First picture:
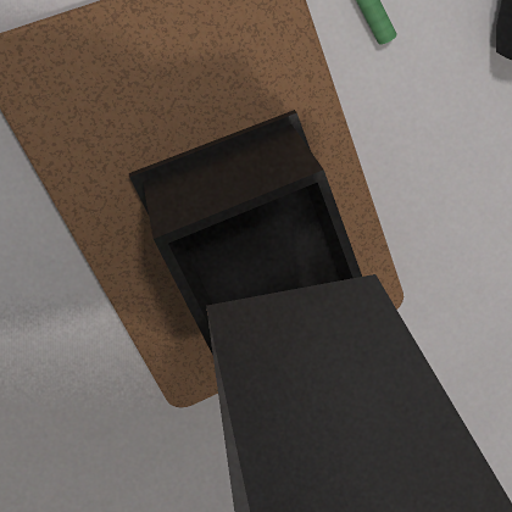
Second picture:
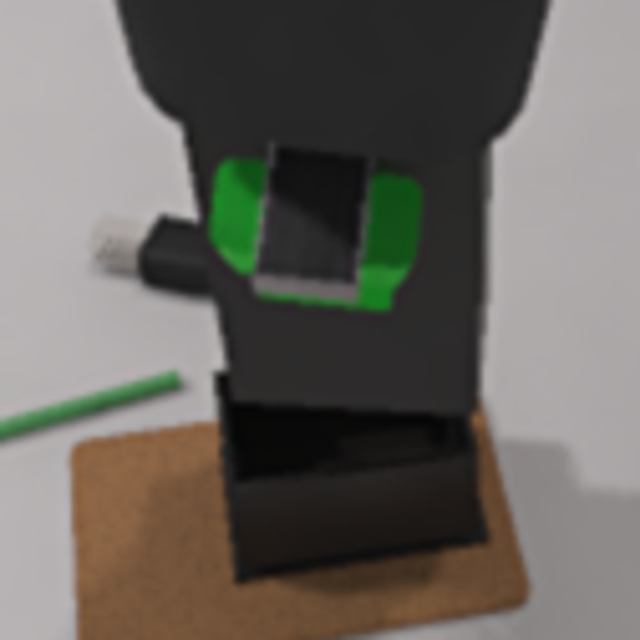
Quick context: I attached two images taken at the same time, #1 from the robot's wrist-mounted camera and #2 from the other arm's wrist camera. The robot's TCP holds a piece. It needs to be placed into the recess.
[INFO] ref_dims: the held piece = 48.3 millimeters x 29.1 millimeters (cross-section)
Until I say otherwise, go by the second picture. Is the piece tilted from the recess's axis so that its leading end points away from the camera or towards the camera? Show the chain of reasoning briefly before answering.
If it were straight, the piece would be seen about 42° from end-on
It's seen about 41° from end-on
Its back end leans 42 - 41 = 1° towards the camera, so its leading end points away from the camera
=> away
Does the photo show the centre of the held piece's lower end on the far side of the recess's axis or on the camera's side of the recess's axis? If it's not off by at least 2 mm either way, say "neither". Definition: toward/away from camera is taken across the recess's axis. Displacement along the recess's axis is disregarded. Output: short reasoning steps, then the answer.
The second picture: leading end at (363, 352), recess at (343, 411)
The first picture: leading end at (302, 400), recess at (287, 310)
Let g be the gap along the axis, d the offset away from the second picture's camera, and s the offset to the right in the second picture
s ≈ 5.3 mm
In the second picture it looks 11.4 mm out along the axis: 0.64 g + 0.76 d - 0.01 s = 11.4
In the first picture it looks -3.8 mm across the axis (right is positive): 1.0 d - 0.07 s = -3.8
Solving: g = 22.0 mm, d = -3.4 mm
=> camera's side
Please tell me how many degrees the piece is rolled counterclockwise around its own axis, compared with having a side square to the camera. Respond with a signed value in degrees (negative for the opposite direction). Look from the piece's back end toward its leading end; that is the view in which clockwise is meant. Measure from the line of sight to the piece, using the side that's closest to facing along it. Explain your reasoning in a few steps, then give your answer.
Across its leading end, its midline runs from (244, 345) to (484, 359)
Square to the camera, that would run from (242, 361) to (483, 343)
So it's rolled about 10° clockwise
=> -10
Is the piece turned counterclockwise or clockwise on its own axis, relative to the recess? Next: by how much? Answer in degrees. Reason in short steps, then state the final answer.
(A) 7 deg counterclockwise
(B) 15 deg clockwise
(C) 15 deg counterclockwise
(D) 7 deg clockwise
Across its leading end, its midline runs from (244, 345) to (484, 359)
Matched to the recess, that would run from (243, 369) to (482, 335)
So it's rolled about 15° clockwise
=> B
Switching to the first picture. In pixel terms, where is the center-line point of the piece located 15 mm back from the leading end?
(321, 455)
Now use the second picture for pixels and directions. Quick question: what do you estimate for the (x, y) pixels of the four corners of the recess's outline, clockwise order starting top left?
(221, 376), (444, 343), (469, 448), (234, 483)
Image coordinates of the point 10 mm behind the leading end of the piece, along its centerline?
(361, 318)
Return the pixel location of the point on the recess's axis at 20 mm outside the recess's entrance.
(336, 347)
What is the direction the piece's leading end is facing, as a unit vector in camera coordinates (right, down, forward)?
[0.01, 0.60, 0.80]
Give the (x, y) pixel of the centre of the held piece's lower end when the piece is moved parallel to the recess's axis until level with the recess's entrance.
(369, 421)
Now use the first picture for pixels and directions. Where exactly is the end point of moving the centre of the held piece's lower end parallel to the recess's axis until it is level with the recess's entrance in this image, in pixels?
(277, 337)
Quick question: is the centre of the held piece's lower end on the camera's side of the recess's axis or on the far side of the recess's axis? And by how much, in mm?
5.1 mm to the far side
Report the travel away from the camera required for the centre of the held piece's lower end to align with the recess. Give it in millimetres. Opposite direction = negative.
-5.1
